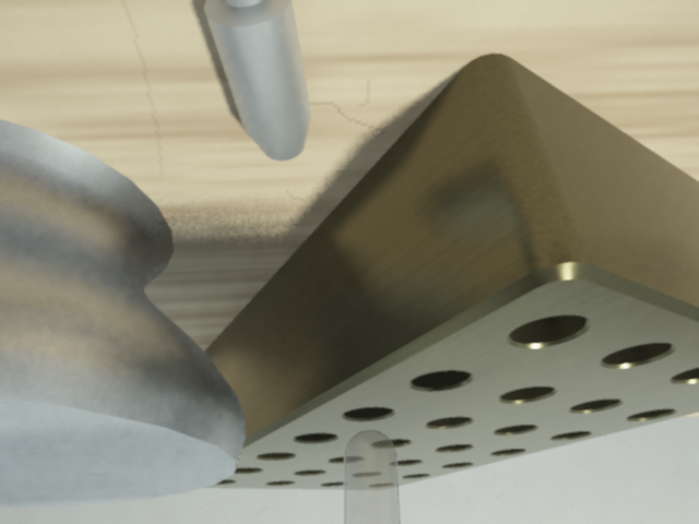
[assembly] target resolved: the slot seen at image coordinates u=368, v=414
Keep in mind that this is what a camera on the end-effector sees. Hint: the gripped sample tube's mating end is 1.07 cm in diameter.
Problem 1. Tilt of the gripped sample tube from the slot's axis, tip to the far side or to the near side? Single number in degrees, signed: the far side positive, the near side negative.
2

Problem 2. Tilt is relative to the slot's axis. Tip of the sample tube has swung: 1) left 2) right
2

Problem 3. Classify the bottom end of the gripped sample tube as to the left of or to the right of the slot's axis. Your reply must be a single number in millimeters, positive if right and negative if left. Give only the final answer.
0.0

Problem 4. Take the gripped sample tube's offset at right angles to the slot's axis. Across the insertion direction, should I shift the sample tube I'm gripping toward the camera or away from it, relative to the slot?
I should shift it away from the camera.

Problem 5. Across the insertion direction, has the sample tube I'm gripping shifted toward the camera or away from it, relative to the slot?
It has shifted toward the camera.

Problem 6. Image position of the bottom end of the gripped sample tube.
(369, 431)

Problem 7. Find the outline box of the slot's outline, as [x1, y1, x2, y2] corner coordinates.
[343, 407, 393, 421]

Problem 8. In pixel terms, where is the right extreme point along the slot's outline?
(393, 412)

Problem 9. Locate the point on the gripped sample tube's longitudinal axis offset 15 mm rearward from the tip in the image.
(371, 511)

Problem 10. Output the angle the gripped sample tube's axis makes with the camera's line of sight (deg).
75 degrees

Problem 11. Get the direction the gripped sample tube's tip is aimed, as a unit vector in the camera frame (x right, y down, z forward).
[0.00, -0.83, 0.56]

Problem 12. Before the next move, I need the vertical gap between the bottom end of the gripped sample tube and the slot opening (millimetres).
6.3 mm

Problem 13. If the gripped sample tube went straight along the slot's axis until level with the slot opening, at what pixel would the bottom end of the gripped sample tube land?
(367, 401)

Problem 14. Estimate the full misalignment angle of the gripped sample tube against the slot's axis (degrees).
4 degrees
